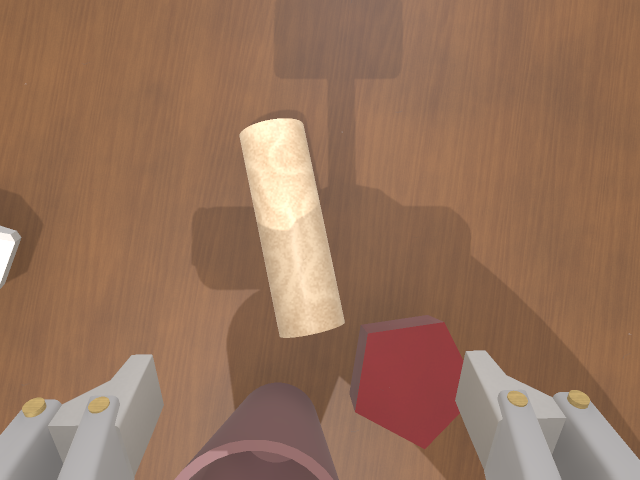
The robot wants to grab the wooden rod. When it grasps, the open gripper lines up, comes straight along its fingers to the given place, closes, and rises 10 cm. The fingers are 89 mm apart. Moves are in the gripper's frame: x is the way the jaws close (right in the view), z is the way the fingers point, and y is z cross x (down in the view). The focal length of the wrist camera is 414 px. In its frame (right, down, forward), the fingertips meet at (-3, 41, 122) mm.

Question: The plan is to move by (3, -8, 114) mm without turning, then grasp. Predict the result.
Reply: It's held firmly, and lifts cleanly.

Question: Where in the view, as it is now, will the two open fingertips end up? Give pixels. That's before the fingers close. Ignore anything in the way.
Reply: (231, 208) and (398, 207)

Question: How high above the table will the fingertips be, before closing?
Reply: 14 mm
